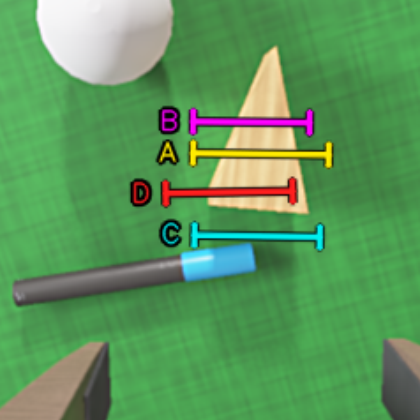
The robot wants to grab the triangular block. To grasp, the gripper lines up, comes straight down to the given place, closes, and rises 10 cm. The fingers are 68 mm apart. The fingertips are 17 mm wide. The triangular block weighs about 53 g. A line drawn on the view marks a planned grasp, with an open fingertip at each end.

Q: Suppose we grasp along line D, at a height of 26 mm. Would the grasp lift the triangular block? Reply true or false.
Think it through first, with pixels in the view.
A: Open fingertips: [165, 193] and [292, 191]
Way in: a finger hits the triangular block at [300, 180].
Answer: false
